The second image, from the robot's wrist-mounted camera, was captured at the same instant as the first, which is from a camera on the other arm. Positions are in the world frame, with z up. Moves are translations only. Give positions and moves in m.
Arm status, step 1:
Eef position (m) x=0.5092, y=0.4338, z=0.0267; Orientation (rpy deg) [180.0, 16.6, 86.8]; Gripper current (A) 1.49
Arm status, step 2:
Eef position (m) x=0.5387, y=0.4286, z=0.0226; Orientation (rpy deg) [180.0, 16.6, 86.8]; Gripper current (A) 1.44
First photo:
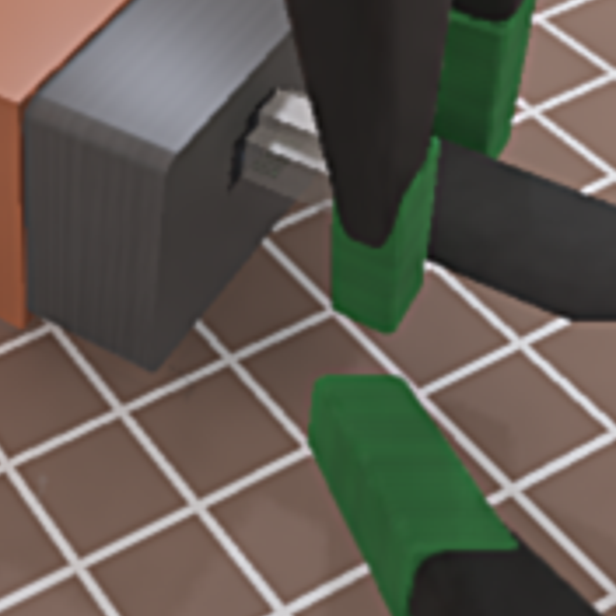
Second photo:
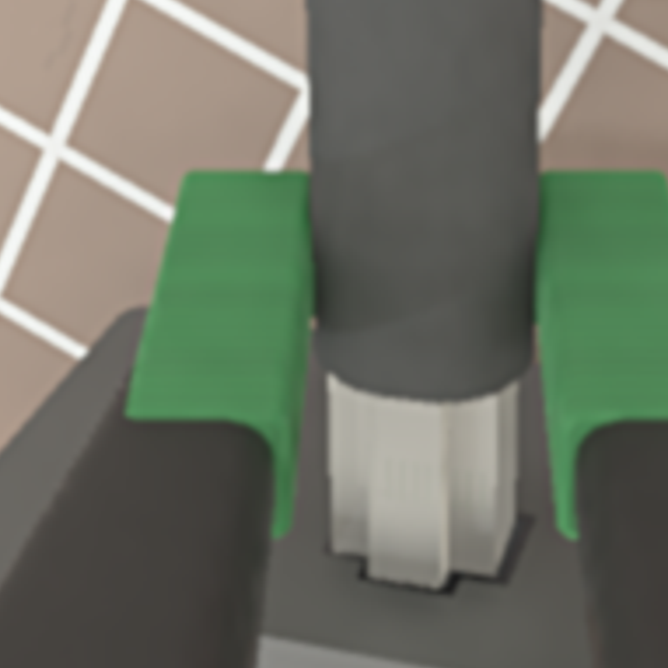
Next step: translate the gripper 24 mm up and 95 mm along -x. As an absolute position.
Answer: x=0.4437, y=0.4286, z=0.0466
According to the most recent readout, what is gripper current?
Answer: 1.44 A
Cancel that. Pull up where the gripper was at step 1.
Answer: x=0.5092, y=0.4338, z=0.0267
